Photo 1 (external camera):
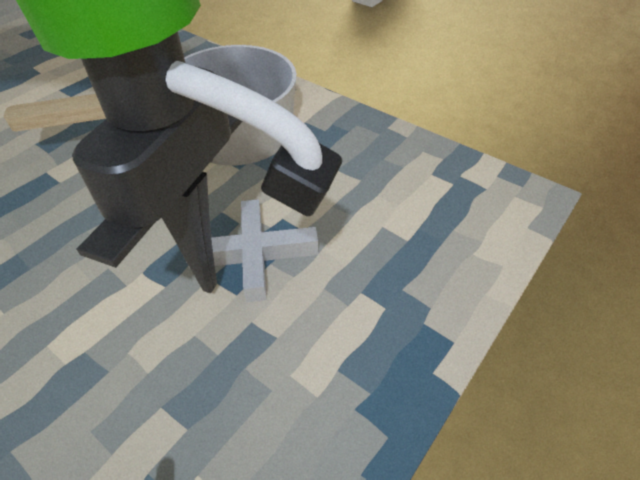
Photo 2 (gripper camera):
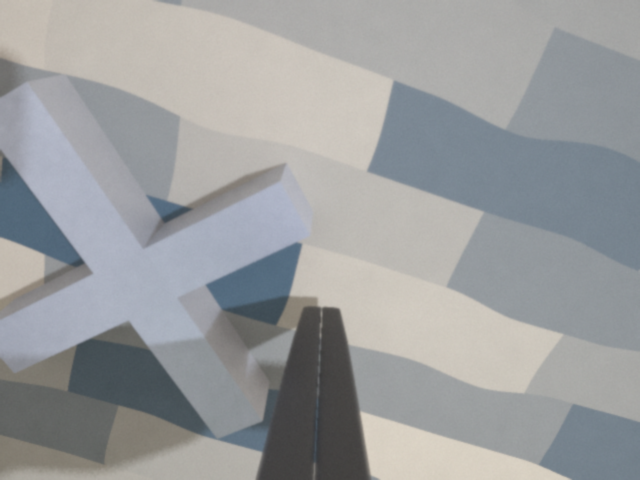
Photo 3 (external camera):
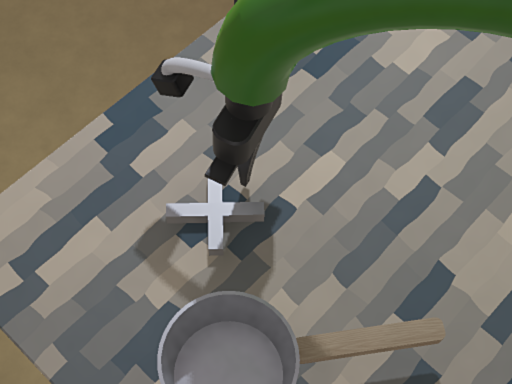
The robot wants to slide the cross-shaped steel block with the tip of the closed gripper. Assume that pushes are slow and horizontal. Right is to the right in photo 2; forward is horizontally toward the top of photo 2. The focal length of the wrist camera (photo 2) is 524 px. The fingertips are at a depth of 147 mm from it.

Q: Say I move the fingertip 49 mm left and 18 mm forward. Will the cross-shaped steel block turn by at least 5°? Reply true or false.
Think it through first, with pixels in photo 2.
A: The push goes from [321, 315] to [139, 255].
In photo 2, it goes mostly left.
The center of mass is at [147, 270].
The push's line passes above the center of mass.
Pushing left, above the center of mass, turns it counterclockwise.
Answer: true
